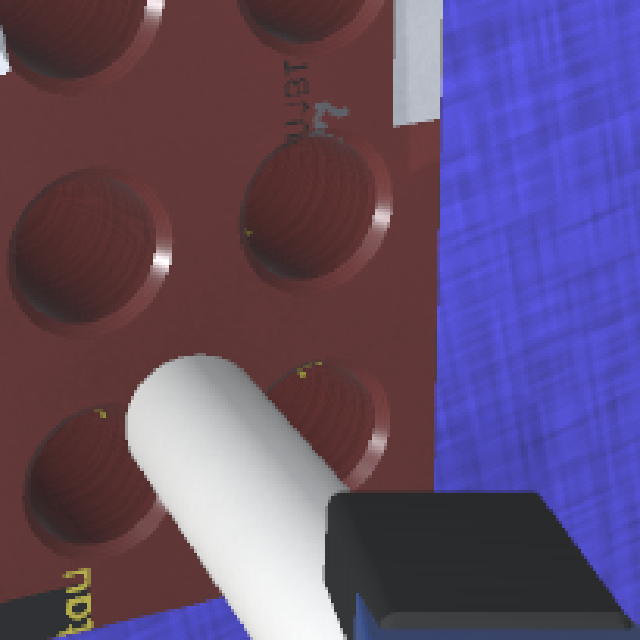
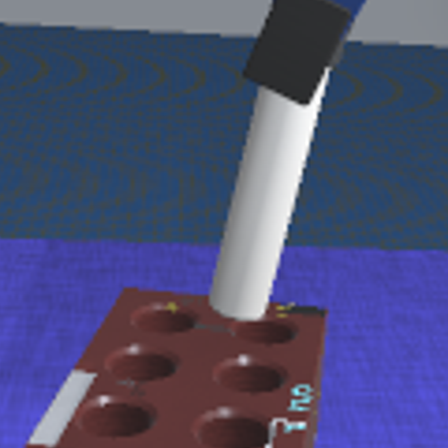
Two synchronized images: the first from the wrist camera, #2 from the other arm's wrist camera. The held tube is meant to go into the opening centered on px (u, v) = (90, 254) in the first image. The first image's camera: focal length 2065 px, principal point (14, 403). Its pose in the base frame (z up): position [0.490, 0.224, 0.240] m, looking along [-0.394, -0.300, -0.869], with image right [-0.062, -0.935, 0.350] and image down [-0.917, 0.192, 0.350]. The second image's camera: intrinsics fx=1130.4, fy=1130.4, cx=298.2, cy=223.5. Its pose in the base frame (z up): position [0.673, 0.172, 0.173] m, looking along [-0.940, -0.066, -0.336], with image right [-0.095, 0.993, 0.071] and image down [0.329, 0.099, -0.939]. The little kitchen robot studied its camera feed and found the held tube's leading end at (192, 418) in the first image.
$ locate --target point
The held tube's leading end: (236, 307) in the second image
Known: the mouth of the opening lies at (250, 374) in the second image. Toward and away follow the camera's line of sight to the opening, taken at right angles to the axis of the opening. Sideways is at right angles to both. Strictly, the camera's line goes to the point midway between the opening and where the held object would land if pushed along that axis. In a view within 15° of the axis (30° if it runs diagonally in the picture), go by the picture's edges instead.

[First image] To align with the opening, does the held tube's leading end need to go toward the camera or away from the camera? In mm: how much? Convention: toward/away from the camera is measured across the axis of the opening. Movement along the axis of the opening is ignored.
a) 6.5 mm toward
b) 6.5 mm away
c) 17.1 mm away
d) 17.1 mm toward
d

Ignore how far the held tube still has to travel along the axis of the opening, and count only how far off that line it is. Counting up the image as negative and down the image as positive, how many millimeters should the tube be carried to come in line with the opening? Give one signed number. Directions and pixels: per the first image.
-7.2 mm

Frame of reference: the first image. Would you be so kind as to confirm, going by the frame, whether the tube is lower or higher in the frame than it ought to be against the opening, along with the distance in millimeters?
Lower, 7.2 mm

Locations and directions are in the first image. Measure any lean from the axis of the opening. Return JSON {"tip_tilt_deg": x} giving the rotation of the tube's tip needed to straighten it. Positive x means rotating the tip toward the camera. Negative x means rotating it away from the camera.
{"tip_tilt_deg": 9}

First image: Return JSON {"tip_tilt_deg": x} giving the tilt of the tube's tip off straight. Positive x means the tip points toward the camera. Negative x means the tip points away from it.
{"tip_tilt_deg": -9}
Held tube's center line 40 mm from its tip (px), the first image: (303, 564)
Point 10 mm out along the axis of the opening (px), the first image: (126, 281)
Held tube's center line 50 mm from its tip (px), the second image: (279, 135)
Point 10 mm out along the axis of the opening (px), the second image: (253, 338)
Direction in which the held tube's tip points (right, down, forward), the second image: [-0.24, 0.89, 0.39]
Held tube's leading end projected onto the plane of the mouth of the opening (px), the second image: (234, 342)
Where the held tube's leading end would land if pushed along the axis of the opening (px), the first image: (153, 386)
